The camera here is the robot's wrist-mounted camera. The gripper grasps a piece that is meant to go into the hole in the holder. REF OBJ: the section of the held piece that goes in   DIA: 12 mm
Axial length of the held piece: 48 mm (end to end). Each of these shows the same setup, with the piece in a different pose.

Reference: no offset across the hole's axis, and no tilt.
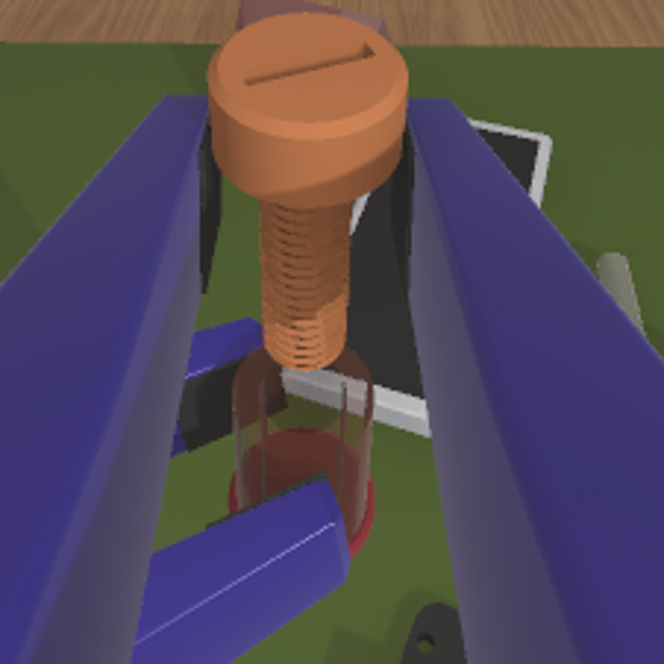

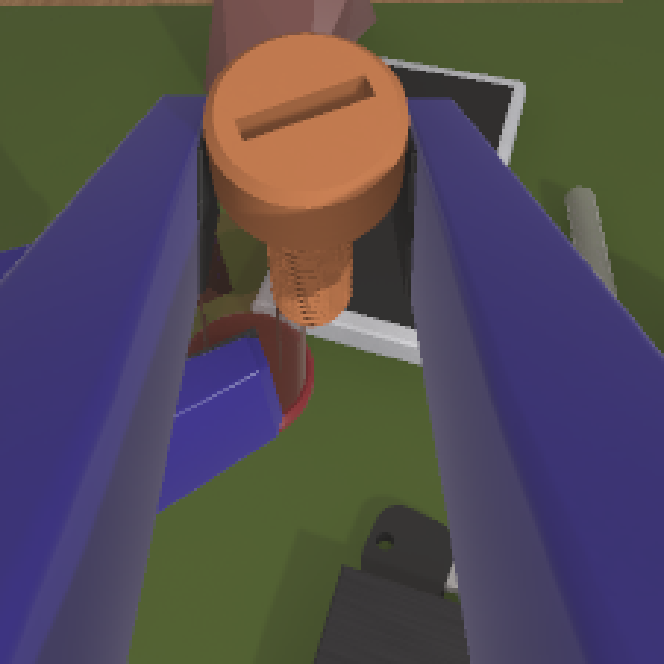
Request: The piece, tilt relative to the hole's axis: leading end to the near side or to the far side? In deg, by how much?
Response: far side, 16 deg

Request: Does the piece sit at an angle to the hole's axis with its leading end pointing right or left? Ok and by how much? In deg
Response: right, 2 deg

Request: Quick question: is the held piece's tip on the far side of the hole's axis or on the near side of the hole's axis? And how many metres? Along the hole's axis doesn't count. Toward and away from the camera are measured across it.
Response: near side, 0.0074 m

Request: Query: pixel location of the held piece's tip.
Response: (311,288)

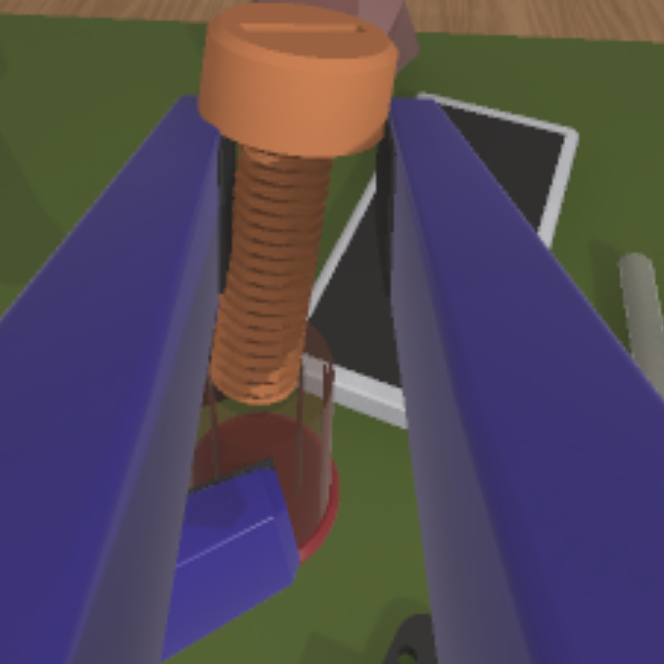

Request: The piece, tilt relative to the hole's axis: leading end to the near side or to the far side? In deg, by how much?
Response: near side, 17 deg

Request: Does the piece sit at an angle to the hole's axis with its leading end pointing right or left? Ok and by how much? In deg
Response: left, 9 deg

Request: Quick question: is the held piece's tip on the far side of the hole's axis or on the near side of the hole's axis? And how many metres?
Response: near side, 0.0020 m

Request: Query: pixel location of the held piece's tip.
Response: (253,375)

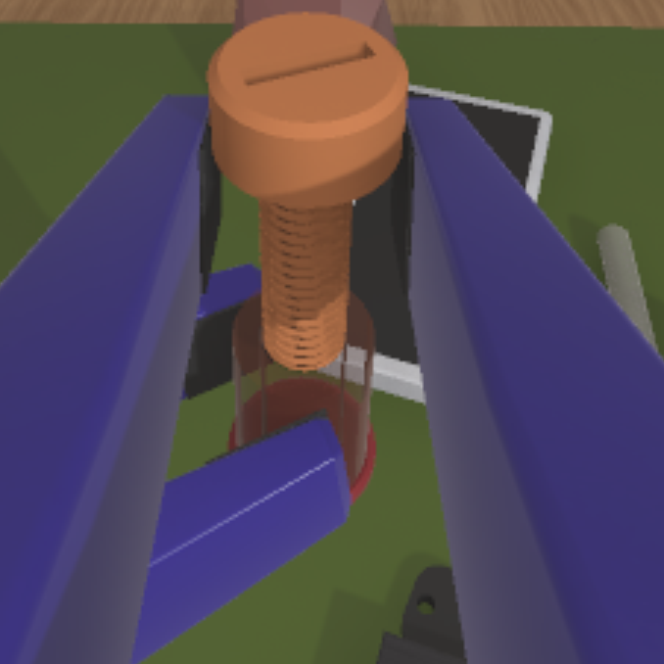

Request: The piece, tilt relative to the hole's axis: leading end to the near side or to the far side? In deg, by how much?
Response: 0 deg

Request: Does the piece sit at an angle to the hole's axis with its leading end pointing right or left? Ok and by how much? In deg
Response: 0 deg

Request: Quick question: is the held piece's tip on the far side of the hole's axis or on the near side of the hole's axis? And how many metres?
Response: near side, 0.0040 m

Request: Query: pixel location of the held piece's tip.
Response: (304,335)

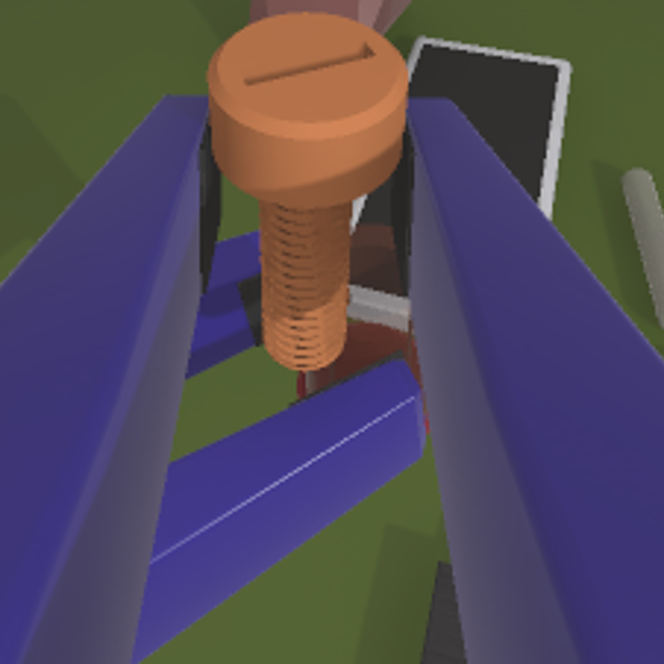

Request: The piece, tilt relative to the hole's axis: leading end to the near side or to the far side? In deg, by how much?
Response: near side, 3 deg

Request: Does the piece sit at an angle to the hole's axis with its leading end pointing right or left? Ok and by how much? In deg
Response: left, 1 deg

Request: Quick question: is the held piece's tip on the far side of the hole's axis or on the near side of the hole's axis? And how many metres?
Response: near side, 0.0108 m

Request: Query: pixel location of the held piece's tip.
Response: (304,335)

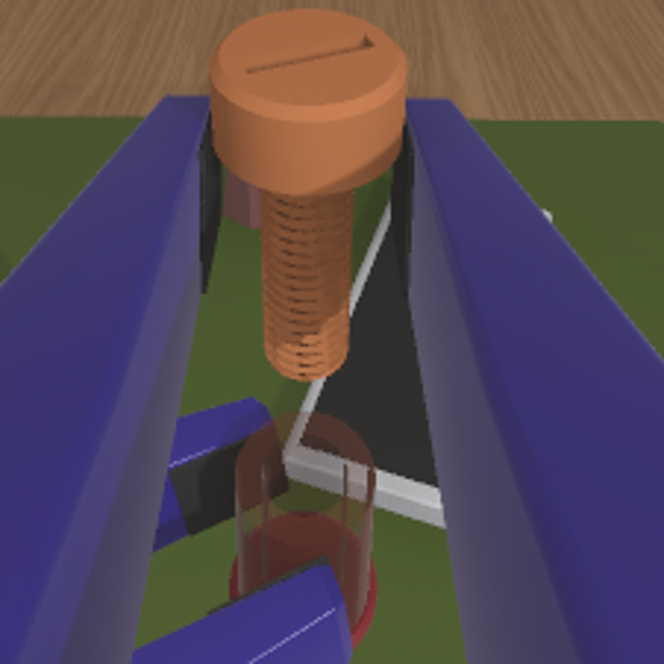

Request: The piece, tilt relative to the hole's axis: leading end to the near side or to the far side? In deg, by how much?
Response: 0 deg

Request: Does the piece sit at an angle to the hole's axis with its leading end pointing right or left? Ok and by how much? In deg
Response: 0 deg

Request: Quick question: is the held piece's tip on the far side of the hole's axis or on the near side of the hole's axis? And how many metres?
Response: far side, 0.0016 m

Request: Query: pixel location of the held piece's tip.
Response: (306,346)
